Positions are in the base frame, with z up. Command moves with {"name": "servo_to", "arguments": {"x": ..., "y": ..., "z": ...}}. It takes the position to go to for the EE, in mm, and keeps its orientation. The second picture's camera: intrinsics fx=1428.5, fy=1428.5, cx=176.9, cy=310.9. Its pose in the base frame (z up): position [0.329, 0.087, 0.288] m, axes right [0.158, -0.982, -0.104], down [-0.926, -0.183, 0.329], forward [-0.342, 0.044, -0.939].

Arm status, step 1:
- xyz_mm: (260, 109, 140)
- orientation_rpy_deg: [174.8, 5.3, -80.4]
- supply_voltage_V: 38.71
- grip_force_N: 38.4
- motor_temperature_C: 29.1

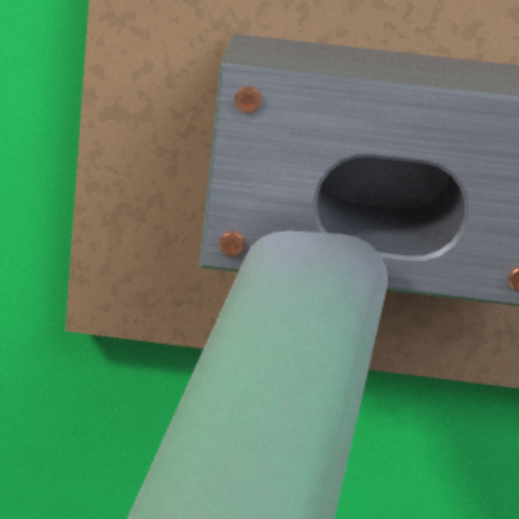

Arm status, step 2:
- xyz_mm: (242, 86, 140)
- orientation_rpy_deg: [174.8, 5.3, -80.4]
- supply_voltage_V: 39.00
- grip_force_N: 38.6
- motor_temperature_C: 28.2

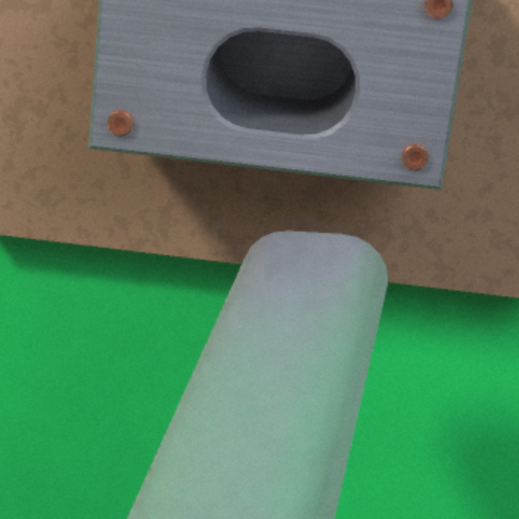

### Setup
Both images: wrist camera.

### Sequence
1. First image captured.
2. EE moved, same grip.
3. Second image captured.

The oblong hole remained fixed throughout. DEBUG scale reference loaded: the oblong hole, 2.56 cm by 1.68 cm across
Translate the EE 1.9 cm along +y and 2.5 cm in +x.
{"name": "servo_to", "arguments": {"x": 267, "y": 105, "z": 140}}
